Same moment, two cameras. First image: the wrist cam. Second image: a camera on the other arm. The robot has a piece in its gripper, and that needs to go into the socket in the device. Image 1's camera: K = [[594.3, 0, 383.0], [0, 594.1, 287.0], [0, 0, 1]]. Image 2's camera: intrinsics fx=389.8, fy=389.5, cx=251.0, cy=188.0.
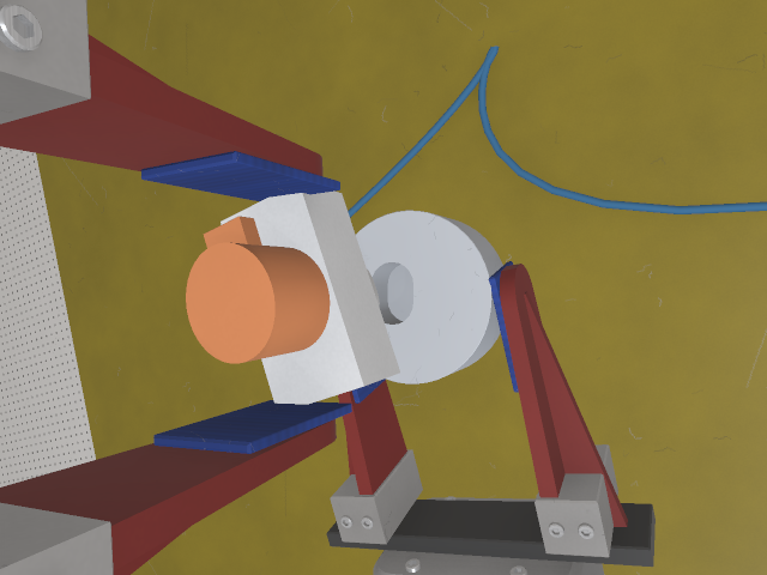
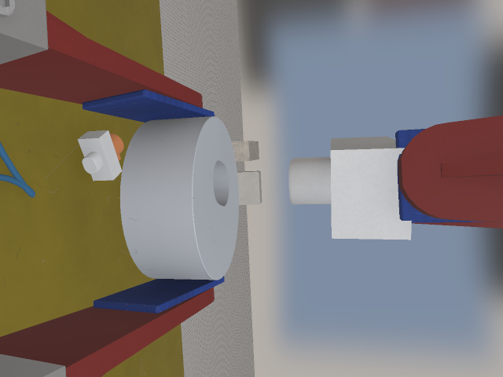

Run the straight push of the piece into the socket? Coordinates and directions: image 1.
No. Twist the piece 20.2 degrees clockwise, as seen from its rear end. Then guide it straight in.
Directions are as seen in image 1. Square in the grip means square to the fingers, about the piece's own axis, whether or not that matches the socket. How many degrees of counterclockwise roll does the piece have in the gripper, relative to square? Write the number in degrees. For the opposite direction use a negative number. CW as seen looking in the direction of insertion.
16.6
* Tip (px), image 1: [354, 295]
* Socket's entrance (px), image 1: [391, 293]
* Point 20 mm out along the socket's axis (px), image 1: [359, 295]
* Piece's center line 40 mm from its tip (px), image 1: [261, 301]
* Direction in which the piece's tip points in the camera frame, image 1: [0.42, -0.02, 0.91]
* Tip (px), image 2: [291, 180]
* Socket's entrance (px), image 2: [221, 183]
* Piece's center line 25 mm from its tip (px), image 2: [377, 179]
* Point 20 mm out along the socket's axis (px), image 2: [284, 181]
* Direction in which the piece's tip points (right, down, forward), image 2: [-0.98, 0.01, 0.21]
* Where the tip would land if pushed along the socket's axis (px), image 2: [221, 182]
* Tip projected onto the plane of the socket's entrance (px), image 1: [390, 293]
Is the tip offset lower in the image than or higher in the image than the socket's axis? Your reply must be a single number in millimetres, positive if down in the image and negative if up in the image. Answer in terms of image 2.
-0.3
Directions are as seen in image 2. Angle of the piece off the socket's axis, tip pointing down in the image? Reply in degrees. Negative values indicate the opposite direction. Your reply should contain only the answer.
-0.8
